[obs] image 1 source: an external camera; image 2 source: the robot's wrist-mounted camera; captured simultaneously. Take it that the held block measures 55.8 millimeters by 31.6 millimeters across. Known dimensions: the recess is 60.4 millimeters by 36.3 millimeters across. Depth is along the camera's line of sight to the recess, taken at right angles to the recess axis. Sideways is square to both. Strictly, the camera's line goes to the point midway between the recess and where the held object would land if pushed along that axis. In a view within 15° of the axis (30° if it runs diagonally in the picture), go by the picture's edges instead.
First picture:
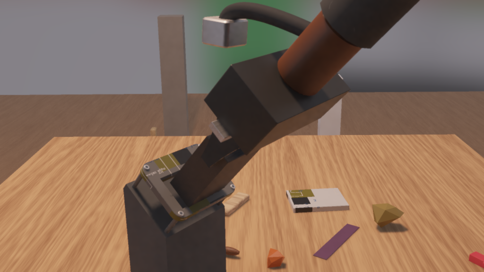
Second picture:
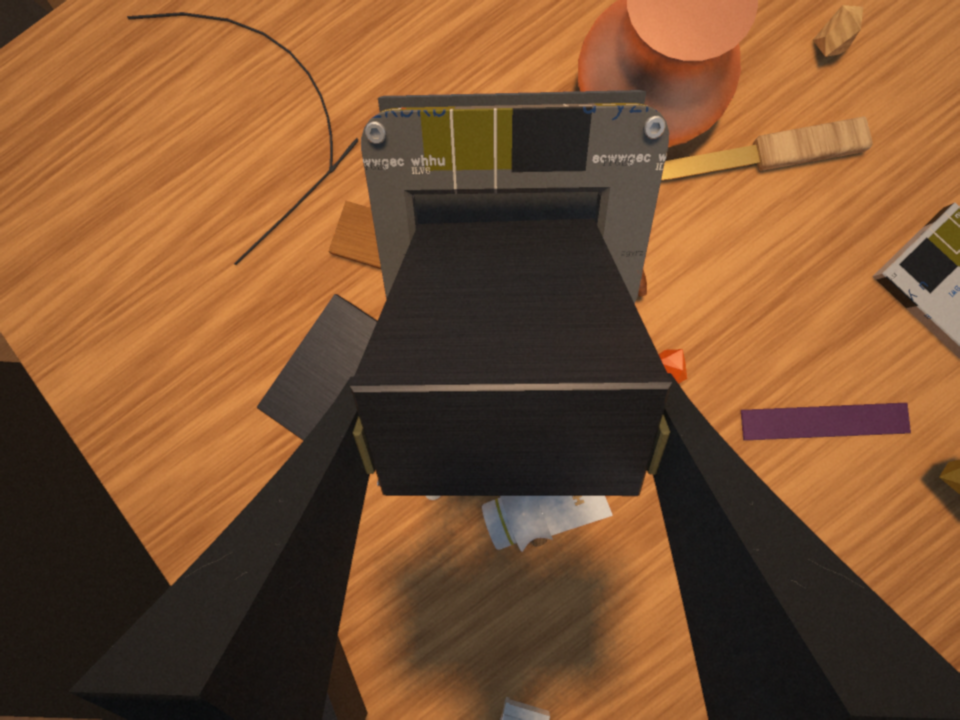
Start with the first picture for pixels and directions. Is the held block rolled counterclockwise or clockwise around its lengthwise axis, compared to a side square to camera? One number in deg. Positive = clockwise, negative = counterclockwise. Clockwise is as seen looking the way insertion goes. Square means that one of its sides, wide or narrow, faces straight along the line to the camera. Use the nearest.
16

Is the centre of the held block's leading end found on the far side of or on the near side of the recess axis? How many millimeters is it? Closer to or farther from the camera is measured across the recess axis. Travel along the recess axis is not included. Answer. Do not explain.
near side, 1.6 mm

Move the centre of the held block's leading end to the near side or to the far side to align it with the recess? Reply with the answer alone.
far side

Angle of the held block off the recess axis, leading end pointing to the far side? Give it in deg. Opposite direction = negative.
1

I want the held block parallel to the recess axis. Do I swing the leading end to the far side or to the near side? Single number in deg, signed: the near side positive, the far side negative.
1
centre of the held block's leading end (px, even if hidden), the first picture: [197, 185]
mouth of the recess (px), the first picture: [193, 183]
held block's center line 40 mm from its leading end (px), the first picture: [215, 164]
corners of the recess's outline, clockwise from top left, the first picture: [162, 179], [202, 161], [222, 187], [183, 207]
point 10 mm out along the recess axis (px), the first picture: [197, 178]
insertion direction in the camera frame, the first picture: [-0.49, 0.61, 0.62]
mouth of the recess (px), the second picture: [505, 250]
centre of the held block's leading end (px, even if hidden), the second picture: [505, 266]
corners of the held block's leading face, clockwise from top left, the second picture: [421, 225], [591, 220], [582, 303], [431, 306]
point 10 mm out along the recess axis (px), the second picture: [506, 262]
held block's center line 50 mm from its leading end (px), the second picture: [507, 353]
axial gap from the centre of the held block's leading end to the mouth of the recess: 2.5 mm
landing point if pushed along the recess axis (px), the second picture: [505, 263]
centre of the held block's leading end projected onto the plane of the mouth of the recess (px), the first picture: [196, 187]

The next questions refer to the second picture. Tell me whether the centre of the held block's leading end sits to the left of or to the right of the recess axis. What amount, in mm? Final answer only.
left, 0.3 mm

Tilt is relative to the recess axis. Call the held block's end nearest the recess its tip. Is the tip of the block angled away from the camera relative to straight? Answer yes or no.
no

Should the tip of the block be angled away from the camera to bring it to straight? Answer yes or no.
yes
